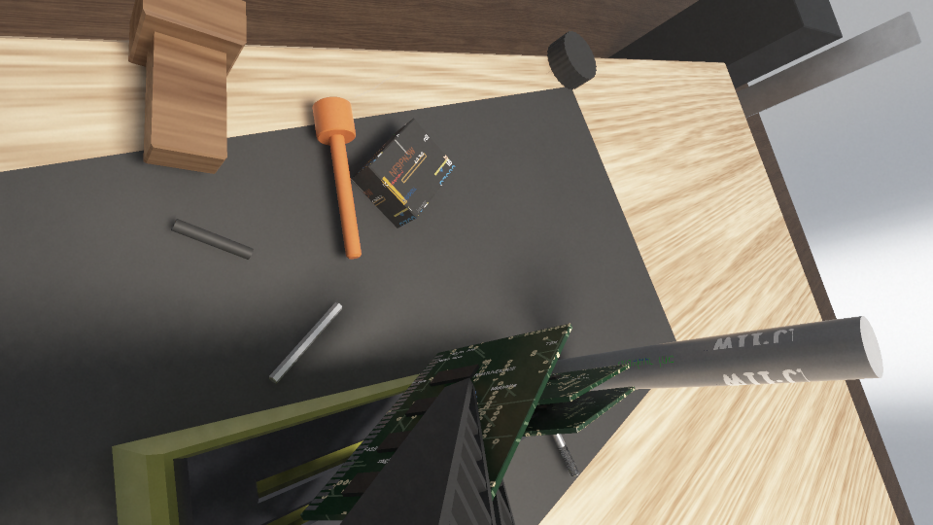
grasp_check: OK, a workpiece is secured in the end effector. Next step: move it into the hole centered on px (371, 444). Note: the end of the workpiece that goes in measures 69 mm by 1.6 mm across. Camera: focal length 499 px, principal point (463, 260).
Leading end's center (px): (383, 419)
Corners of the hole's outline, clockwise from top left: (258, 482), (443, 410), (445, 420), (260, 498)
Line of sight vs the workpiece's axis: 46 degrees
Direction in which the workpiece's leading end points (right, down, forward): [-0.81, 0.27, 0.52]
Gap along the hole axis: 3.2 mm
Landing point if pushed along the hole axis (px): (375, 420)

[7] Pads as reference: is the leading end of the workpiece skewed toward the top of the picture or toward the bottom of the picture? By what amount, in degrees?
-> Down, 2 degrees

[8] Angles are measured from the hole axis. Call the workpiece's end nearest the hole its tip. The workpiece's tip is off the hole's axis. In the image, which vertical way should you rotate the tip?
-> Up

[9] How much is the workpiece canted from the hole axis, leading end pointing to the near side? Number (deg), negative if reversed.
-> 0

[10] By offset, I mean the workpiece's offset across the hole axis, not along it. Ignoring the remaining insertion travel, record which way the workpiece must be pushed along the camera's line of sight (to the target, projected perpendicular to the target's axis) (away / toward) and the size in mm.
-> Toward, 1.7 mm

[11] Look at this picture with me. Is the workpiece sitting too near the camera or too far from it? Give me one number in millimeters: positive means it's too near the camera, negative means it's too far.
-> -1.7 mm

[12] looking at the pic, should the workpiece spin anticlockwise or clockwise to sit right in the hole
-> clockwise

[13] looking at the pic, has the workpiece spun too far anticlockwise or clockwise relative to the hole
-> anticlockwise
